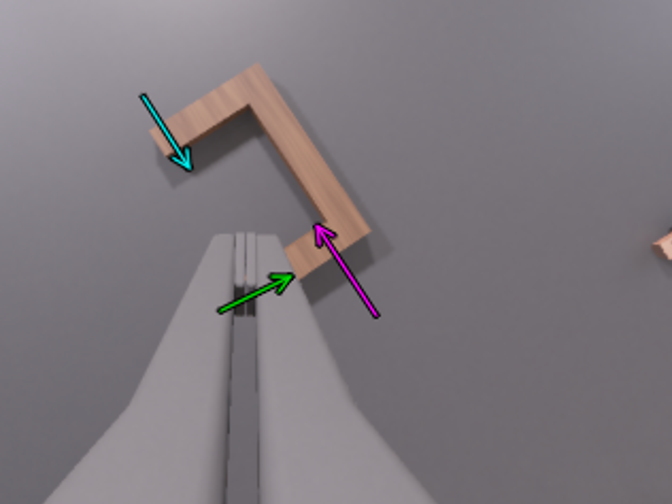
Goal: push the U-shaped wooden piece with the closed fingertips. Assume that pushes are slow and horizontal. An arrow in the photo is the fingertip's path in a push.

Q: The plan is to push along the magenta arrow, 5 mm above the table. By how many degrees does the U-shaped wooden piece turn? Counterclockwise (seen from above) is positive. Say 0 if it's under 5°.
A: 0
